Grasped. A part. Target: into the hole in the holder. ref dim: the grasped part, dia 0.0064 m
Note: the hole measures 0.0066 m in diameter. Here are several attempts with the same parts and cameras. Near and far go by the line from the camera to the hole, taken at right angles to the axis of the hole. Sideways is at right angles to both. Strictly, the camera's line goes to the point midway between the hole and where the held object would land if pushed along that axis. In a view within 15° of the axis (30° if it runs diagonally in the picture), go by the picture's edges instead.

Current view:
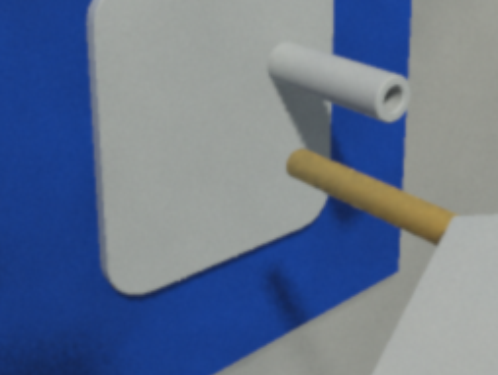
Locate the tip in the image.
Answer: x=298, y=163
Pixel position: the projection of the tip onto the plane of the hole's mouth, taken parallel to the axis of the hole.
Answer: x=287, y=158

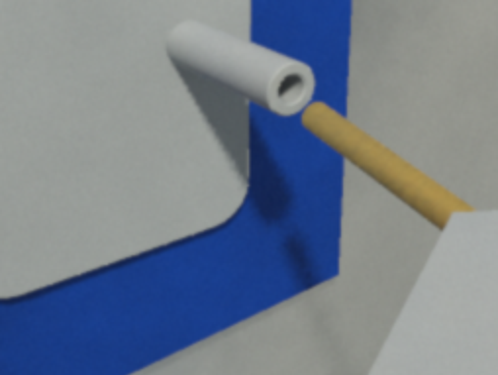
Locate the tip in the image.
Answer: x=314, y=115
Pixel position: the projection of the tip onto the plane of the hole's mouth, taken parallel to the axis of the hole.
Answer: x=294, y=106

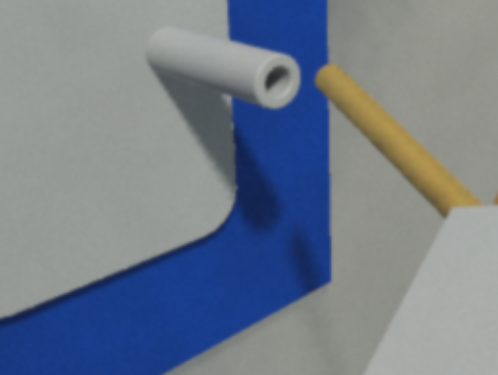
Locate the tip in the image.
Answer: x=328, y=76
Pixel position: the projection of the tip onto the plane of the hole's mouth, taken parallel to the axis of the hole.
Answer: x=290, y=66

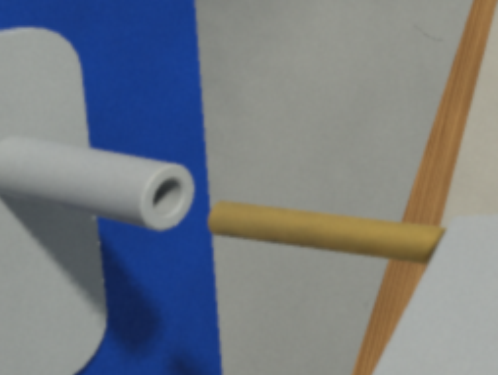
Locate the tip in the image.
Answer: x=219, y=217
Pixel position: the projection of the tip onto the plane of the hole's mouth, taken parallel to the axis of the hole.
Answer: x=186, y=210

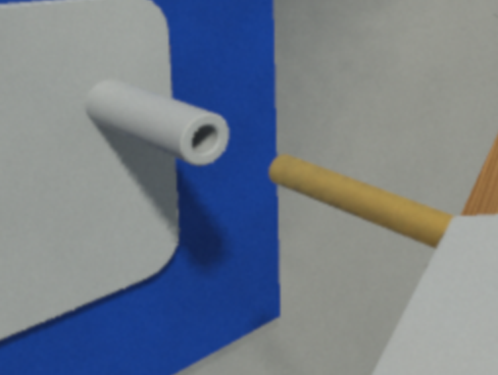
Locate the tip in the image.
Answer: x=281, y=169
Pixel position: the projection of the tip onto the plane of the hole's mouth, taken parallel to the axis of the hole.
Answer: x=206, y=139

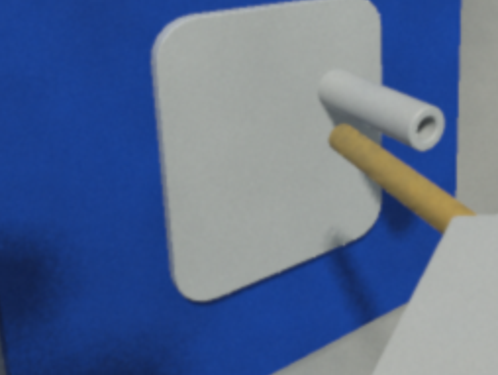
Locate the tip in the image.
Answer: x=341, y=137
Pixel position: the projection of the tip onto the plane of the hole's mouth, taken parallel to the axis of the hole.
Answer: x=324, y=128
